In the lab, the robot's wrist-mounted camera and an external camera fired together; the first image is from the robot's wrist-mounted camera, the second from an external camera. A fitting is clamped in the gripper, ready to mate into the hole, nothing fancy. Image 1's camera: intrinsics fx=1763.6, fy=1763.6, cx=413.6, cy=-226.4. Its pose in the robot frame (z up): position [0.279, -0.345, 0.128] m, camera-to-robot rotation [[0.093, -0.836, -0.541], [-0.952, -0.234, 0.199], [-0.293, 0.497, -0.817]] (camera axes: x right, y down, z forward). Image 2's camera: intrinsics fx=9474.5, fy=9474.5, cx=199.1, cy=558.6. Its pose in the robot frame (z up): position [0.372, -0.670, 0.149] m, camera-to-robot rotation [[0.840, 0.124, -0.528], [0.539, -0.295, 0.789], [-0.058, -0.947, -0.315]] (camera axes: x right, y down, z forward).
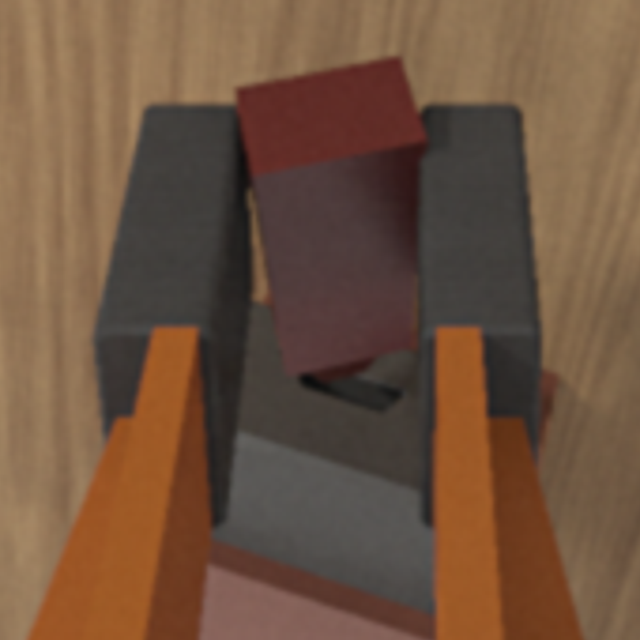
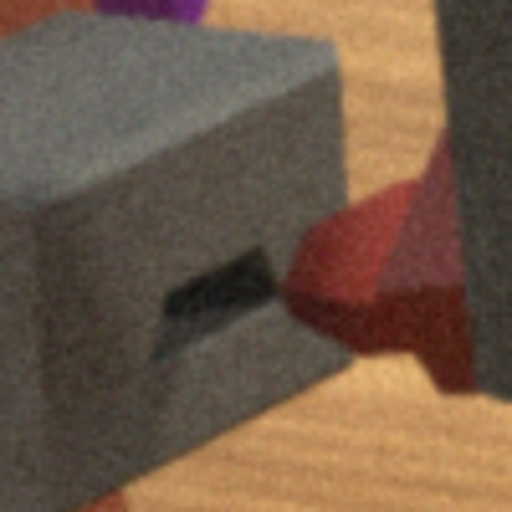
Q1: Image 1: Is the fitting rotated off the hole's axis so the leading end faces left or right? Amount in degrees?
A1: 5° right

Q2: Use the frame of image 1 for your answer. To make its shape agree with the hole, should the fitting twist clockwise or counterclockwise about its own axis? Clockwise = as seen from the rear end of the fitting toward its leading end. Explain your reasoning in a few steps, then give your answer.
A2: Across its leading end, its midline runs from [316, 377] to [369, 365]
Matched to the hole, that would run from [317, 364] to [368, 379]
So it's rolled about 32° counterclockwise
Final answer: Clockwise

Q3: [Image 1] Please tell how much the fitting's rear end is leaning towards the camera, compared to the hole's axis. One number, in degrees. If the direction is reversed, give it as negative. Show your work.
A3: If it were straight, the fitting would be seen about 38° from end-on
It's seen about 29° from end-on
Its rear end leans 38 - 29 = 9° towards the camera, so its leading end points away from the camera
Final answer: 9

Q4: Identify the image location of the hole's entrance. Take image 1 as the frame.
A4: [347, 385]

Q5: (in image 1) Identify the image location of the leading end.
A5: [342, 371]

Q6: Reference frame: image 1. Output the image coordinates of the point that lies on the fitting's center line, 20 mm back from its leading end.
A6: [336, 251]

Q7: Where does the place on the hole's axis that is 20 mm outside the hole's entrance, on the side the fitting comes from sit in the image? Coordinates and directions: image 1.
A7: [363, 239]

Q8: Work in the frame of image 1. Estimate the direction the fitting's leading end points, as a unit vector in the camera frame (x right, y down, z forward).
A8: [0.00, 0.74, 0.67]

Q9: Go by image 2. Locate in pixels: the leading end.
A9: [300, 266]

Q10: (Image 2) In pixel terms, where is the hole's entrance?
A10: [215, 303]

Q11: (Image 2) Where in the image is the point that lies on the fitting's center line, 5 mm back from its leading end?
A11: [392, 258]

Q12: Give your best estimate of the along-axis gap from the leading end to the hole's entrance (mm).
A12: 4.8

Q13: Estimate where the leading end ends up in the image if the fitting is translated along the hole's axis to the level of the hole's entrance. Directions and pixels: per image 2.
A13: [213, 255]

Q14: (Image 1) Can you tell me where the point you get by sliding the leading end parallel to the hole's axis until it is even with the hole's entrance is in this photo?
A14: [339, 404]
